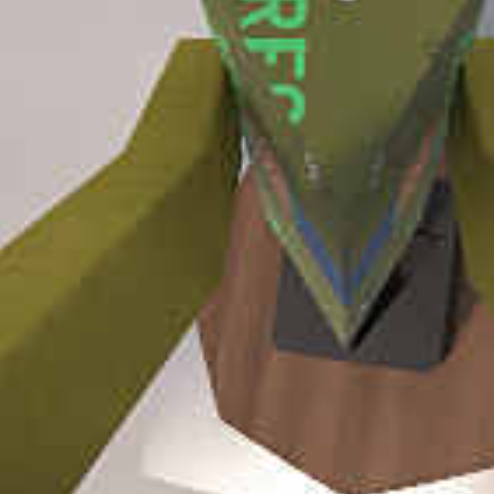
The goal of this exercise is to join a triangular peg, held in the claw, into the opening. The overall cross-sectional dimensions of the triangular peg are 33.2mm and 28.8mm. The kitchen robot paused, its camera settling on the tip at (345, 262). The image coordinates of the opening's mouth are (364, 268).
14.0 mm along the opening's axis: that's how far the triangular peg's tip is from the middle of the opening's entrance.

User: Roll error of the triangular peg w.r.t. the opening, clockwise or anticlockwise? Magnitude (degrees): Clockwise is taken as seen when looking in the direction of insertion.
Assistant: anticlockwise, 9 deg

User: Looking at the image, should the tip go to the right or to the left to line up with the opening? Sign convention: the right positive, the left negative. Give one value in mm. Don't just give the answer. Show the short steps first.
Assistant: Tip at (345, 262), opening at (364, 268)
Gap along the axis ≈ 14.0 mm
Pushed straight in, it lands at (357, 263)
Its miss has a component of 7.2 px to the left
Scale that way ≈ 4.29 px/mm
Offset = 7.2 / 4.29 = 1.7 mm
Final answer: 1.7

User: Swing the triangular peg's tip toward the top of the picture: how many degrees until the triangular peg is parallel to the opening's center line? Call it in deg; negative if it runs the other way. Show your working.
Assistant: Tip at (345, 262)
50 mm back along its center line: (344, 200)
If it were straight, that would be at (282, 259)
The difference has a component of 59.4 px toward the top of the picture
At about 6.09 px/mm, that's 59.4 / 6.09 = 9.8 mm
Its back end leans asin(9.8 / 50) = 11° that way, so its tip points toward the bottom of the picture
Final answer: 11
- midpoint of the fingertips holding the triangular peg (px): (344, 102)
